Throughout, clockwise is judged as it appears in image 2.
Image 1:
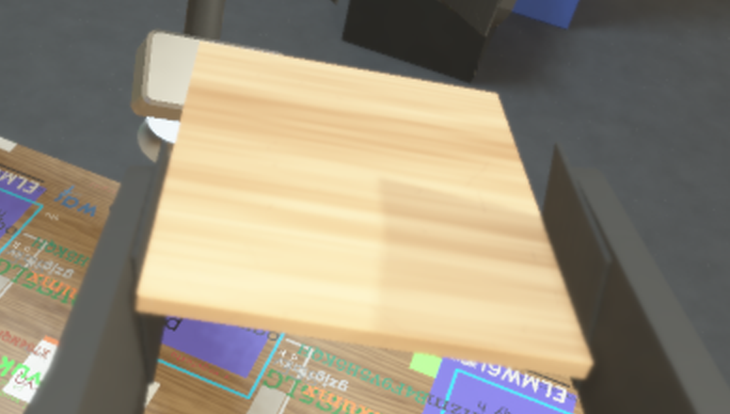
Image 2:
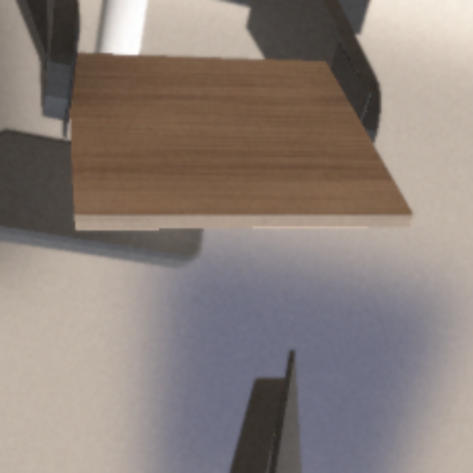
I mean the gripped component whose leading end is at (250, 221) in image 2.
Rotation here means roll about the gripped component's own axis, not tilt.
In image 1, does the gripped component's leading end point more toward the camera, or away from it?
Away
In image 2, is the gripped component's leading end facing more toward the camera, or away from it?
Toward
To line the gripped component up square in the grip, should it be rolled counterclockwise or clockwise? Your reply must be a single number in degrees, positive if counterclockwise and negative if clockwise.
-11
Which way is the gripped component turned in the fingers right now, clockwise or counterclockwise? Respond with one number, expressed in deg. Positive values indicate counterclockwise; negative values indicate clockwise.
11
